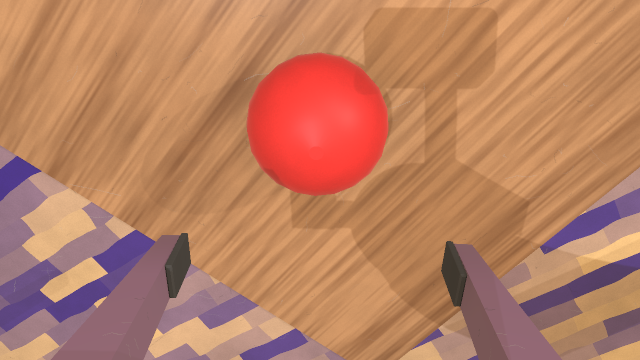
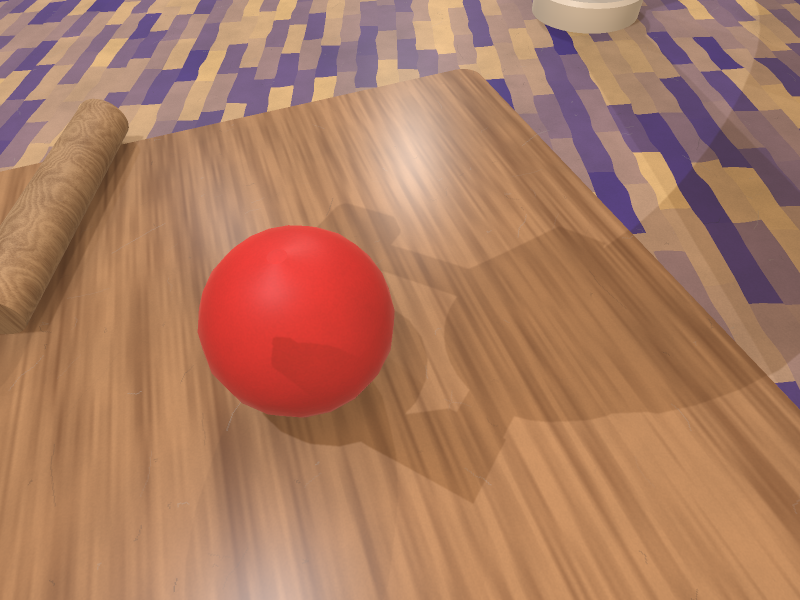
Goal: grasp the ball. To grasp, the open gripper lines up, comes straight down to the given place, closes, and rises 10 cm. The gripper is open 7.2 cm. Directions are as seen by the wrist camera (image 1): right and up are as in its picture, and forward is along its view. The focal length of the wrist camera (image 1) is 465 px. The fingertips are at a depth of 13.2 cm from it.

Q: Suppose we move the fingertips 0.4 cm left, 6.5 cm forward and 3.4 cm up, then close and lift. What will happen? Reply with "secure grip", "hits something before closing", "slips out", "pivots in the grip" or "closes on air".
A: closes on air
